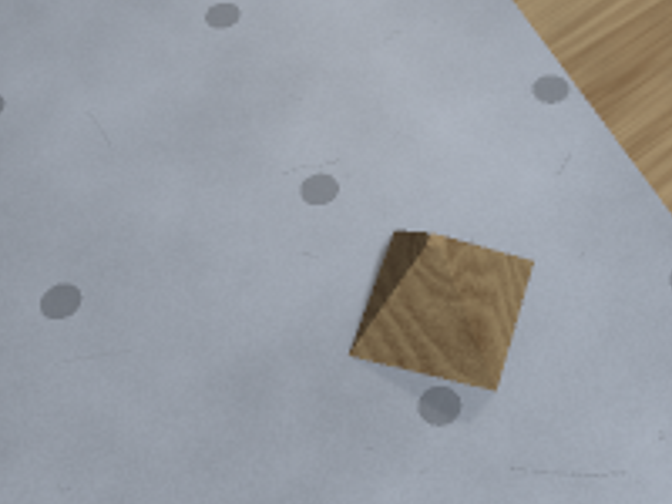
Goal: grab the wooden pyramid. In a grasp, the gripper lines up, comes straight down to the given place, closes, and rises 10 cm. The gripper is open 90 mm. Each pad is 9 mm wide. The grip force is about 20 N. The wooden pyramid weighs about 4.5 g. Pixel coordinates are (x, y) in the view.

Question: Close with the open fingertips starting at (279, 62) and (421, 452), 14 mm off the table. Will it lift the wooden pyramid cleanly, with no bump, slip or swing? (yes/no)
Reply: no
